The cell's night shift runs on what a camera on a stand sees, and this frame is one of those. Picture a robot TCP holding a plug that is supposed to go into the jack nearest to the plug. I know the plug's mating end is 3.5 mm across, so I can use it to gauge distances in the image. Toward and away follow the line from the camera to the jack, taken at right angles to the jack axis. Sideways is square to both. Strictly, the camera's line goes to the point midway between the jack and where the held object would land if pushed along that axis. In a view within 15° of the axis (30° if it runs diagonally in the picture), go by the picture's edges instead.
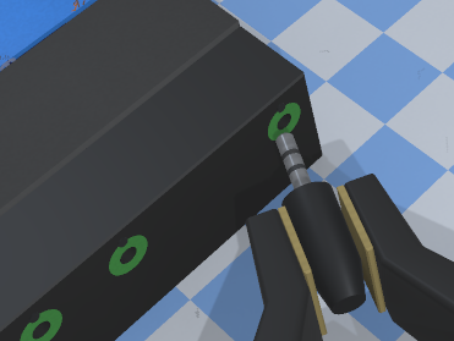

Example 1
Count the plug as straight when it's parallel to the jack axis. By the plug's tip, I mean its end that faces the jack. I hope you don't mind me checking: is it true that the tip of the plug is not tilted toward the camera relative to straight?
Yes
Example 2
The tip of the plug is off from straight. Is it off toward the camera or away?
away
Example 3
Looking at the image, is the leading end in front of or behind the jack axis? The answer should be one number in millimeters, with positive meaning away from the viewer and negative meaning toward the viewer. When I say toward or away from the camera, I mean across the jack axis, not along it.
-2.8
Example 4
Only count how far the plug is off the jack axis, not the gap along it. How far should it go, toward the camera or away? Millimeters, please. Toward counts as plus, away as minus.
-2.8 mm
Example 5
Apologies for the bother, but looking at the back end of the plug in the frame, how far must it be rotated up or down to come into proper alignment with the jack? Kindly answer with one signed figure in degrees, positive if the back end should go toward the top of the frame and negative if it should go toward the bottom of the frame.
+26°
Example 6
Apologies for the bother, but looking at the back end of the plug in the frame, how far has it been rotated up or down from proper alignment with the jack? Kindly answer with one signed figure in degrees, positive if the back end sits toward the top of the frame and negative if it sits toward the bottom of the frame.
-26°
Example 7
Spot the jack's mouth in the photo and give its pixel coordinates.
(284, 121)
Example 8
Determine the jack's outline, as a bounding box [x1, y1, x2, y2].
[277, 113, 291, 129]
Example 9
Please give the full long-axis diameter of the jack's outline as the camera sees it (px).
19 px
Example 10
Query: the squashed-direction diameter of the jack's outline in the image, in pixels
10 px
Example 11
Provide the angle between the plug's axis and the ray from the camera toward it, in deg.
60 deg
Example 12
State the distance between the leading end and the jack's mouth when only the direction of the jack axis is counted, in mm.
3.7 mm
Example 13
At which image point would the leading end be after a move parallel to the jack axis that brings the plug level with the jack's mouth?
(270, 126)
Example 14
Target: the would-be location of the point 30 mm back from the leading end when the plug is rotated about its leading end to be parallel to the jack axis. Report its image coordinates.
(395, 223)
